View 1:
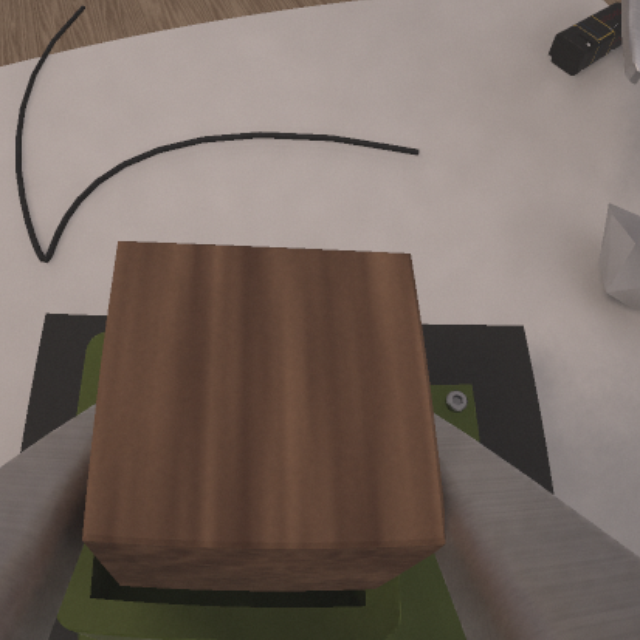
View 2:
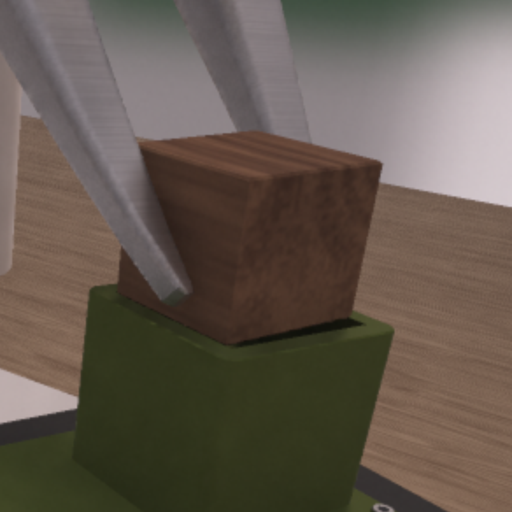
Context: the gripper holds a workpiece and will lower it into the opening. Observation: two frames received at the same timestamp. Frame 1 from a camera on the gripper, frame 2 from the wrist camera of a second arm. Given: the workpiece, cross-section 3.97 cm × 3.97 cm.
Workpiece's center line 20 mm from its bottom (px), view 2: (243, 223)
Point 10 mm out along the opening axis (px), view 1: (230, 458)
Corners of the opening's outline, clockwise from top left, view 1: (115, 358), (354, 365), (365, 606), (90, 598)
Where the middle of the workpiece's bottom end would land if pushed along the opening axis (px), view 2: (230, 309)
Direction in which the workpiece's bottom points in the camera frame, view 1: [-0.07, 0.56, 0.82]
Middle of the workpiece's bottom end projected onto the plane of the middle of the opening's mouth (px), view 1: (249, 474)
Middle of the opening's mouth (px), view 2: (238, 307)
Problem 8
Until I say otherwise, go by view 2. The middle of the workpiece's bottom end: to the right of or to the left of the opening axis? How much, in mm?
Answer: 2 mm left
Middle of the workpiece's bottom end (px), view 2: (231, 306)
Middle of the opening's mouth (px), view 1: (231, 477)
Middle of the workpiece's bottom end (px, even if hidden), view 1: (249, 473)
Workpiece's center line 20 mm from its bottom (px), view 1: (258, 430)
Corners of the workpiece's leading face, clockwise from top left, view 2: (120, 294), (235, 272), (347, 317), (225, 346)
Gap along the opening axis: 1 mm
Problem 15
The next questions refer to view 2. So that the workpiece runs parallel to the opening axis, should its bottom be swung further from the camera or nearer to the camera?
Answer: Nearer
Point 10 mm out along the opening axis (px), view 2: (245, 267)
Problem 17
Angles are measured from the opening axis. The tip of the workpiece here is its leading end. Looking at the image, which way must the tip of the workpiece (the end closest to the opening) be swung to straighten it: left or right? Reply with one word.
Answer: left
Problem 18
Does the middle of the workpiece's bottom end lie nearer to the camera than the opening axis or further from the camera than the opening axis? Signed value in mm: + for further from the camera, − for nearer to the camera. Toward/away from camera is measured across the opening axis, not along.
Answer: -3
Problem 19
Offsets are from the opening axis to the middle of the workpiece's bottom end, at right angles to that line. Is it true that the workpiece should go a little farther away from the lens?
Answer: Yes
